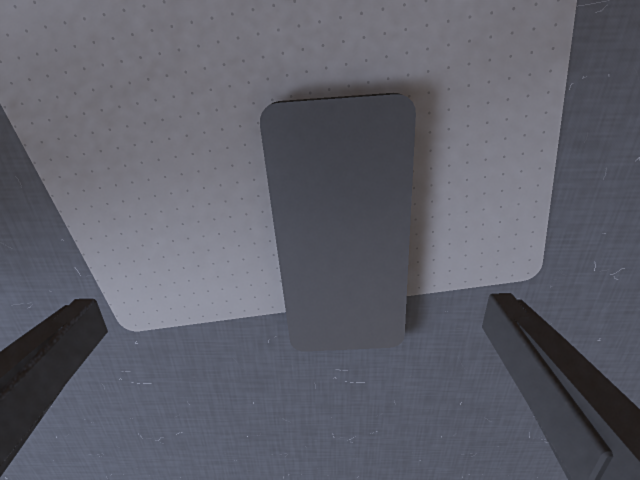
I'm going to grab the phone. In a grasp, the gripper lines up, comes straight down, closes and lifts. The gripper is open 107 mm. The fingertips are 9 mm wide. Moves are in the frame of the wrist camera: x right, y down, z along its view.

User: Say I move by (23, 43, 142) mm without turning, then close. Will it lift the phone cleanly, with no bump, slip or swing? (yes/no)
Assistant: yes

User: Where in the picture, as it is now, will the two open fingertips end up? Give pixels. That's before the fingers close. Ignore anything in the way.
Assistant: (263, 334) and (420, 332)

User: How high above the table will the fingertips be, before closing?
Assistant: 3 mm
